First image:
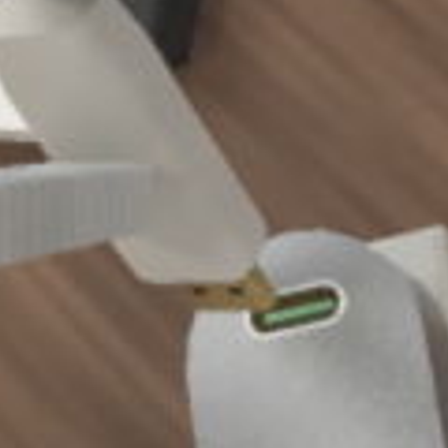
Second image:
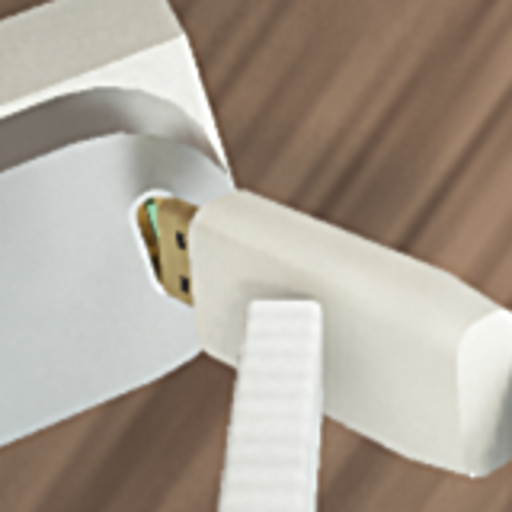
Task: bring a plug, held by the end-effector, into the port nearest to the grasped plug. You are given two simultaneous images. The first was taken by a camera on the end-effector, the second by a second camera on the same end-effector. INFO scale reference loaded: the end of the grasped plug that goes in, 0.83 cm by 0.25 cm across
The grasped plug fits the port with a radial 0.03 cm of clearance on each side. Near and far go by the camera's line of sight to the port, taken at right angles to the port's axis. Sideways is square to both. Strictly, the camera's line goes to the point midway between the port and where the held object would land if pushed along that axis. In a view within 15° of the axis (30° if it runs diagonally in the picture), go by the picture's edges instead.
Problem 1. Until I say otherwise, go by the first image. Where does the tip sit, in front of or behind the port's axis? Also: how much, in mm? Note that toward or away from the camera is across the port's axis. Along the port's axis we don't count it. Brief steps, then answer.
The first image: tip at (238, 302), port at (294, 309)
The second image: tip at (170, 245), port at (164, 242)
Let g be the gap along the axis, d the offset away from the first image's camera, and s the offset downward in the first image
s ≈ 1.6 mm
In the first image it looks 4.7 mm out along the axis: 0.43 g + 0.9 d - 0.01 s = 4.7
In the second image it looks 0.4 mm out along the axis: 0.51 g - 0.67 d - 0.53 s = 0.4
Solving: g = 5.7 mm, d = 2.5 mm
Answer: behind, 2.5 mm

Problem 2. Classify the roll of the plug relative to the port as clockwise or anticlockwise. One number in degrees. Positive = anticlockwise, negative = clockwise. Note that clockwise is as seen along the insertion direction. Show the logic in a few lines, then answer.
Across its tip, its midline runs from (234, 313) to (242, 290)
Matched to the port, that would run from (237, 313) to (239, 290)
So it's rolled about 14° clockwise
Answer: -14

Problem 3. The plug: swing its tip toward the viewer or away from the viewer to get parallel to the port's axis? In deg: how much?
away, 15°

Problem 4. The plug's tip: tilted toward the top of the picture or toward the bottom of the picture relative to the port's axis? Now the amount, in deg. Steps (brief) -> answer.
Tip at (238, 302)
30 mm back along its center line: (72, 61)
If it were straight, that would be at (63, 217)
The difference has a component of 146.2 px toward the top of the picture
At about 13.84 px/mm, that's 146.2 / 13.84 = 10.6 mm
Its rear end leans asin(10.6 / 30) = 21° that way, so its tip points toward the bottom of the picture
Answer: down, 21°

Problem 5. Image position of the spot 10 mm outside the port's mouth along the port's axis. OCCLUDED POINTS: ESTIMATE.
(248, 287)

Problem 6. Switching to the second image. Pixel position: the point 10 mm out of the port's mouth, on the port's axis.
(190, 305)

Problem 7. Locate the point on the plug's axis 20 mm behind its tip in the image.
(334, 321)

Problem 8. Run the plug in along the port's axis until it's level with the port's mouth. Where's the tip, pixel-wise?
(156, 211)

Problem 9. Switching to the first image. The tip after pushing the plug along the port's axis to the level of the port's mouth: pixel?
(264, 314)
